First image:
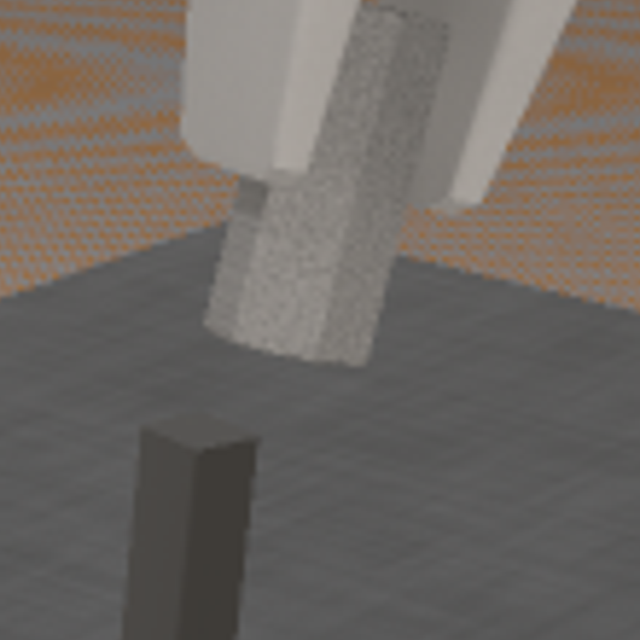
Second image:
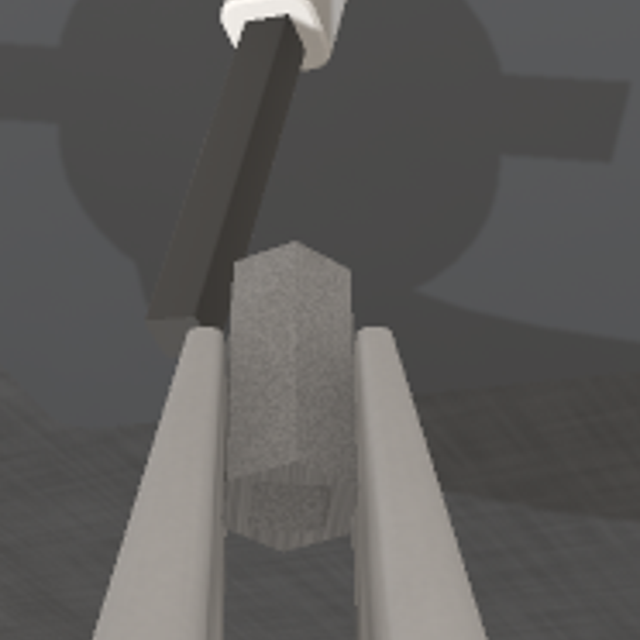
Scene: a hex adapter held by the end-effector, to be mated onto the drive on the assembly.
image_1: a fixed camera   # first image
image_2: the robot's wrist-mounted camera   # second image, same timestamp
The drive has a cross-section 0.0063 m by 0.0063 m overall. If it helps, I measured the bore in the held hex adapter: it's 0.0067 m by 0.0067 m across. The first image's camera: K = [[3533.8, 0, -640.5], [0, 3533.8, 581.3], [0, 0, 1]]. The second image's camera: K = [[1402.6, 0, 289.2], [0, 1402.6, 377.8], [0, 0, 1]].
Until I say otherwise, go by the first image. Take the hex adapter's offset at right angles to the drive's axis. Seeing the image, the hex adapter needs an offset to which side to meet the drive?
The left
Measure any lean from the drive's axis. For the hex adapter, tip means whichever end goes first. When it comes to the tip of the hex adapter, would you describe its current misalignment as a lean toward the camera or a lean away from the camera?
Toward
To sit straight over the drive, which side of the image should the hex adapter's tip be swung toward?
Right
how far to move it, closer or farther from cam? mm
closer, 17.2 mm
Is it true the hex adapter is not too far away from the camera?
No
